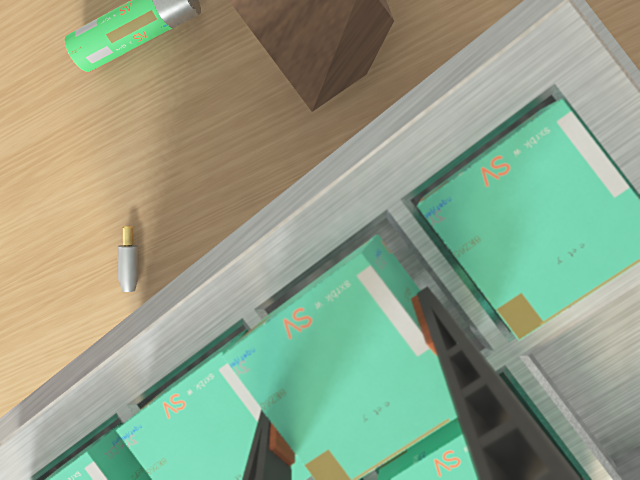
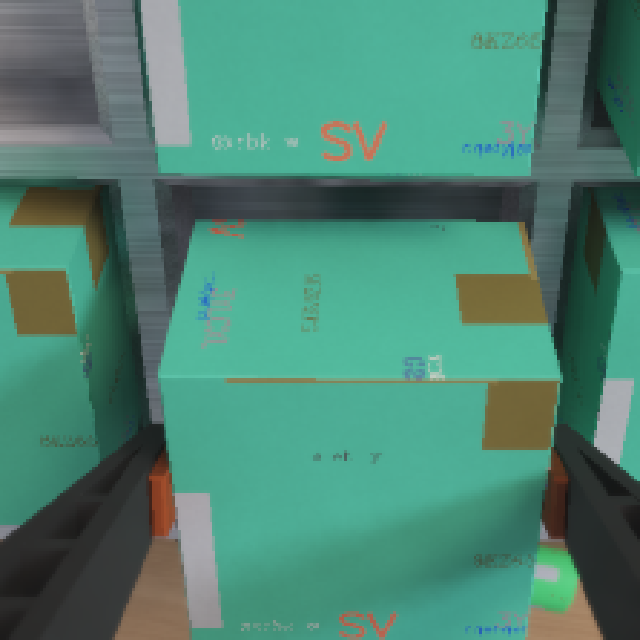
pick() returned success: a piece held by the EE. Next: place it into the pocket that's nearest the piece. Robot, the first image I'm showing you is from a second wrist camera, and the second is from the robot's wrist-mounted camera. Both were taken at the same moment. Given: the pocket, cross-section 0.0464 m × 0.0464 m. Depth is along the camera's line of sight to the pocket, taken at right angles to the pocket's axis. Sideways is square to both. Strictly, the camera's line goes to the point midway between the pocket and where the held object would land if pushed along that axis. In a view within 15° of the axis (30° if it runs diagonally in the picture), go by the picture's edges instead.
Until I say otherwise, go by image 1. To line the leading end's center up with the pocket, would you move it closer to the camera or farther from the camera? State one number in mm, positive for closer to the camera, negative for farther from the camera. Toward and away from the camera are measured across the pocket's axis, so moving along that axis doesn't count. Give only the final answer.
2
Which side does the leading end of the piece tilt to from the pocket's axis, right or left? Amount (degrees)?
0 degrees
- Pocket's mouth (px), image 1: [370, 329]
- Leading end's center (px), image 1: [363, 337]
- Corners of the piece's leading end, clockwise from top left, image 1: [262, 319], [377, 233], [470, 356], [349, 435]
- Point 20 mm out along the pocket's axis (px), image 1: [361, 350]
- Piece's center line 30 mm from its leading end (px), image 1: [347, 372]
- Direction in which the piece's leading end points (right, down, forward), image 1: [0.20, -0.13, 0.97]
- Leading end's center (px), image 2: [359, 355]
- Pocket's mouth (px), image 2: [346, 339]
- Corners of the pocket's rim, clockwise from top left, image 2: [169, 191], [522, 193], [495, 464], [198, 463]
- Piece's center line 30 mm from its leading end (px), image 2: [359, 498]
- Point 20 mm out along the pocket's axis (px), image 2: [344, 426]
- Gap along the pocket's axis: 4 mm
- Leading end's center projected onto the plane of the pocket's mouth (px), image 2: [359, 339]
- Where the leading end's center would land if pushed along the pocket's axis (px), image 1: [365, 333]
